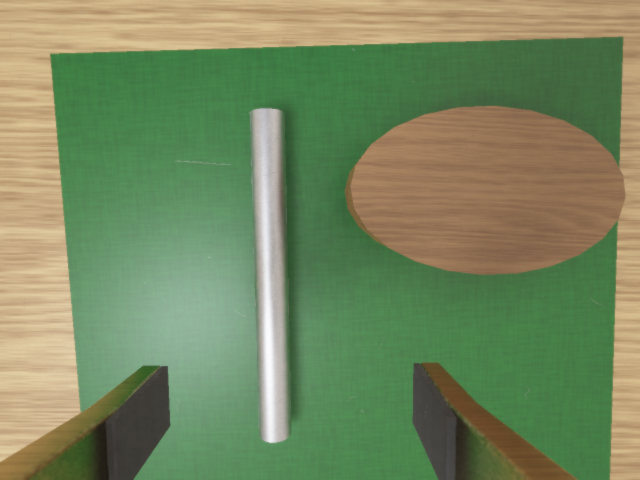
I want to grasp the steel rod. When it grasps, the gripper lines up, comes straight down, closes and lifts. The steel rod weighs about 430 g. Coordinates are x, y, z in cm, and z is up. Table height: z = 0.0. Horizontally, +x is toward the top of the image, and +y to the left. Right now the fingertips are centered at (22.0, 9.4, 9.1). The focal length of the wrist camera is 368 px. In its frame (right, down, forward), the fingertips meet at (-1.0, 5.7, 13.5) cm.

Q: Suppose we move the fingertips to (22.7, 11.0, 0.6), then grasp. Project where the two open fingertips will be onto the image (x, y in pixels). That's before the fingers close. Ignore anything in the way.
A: (198, 314) and (348, 312)

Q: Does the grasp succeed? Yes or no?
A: Yes

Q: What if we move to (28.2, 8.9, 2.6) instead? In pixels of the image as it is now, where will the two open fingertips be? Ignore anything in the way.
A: (223, 221) and (392, 220)

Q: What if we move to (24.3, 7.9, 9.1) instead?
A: (209, 334) and (454, 332)
